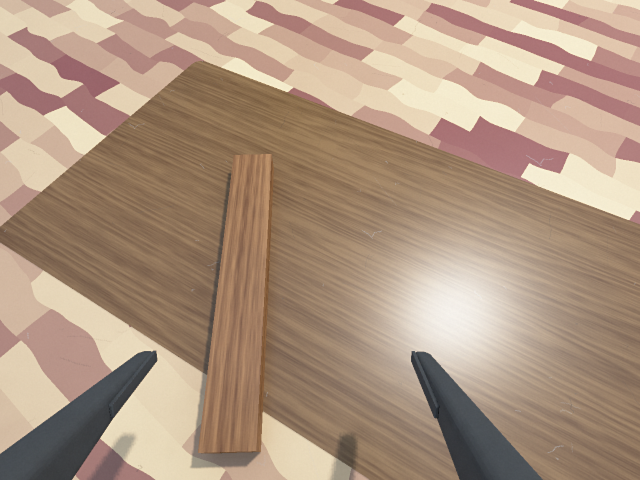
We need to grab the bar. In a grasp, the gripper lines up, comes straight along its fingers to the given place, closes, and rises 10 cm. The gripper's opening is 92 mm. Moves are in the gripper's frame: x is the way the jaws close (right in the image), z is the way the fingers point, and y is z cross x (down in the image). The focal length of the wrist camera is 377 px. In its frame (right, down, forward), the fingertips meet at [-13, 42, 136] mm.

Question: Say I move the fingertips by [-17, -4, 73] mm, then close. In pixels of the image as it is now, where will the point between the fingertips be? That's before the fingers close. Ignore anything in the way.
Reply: [266, 276]

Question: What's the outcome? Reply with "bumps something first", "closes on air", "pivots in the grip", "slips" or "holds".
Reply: holds
